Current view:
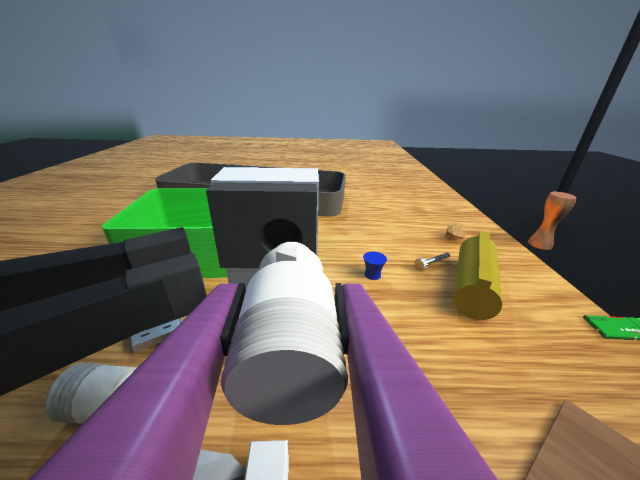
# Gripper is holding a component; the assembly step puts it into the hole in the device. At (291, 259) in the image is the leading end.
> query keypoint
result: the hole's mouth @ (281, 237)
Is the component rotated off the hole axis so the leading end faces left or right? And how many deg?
2° left
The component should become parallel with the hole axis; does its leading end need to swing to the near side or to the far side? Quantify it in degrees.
1° to the near side
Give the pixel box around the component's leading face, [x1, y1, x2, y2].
[271, 241, 312, 276]
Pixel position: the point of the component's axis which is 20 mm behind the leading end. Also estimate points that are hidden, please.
(290, 296)
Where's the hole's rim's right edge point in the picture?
(300, 240)
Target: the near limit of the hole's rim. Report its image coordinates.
(283, 220)
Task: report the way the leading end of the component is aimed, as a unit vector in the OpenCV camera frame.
[-0.06, -0.47, 0.88]
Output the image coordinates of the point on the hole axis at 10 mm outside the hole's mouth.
(278, 250)
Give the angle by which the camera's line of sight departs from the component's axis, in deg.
32
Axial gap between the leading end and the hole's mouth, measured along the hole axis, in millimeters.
16 mm
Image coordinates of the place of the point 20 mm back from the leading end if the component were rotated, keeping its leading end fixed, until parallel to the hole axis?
(288, 297)
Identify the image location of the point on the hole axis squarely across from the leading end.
(277, 259)
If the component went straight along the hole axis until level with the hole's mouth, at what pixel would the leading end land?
(294, 238)
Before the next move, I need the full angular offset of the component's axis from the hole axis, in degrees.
2
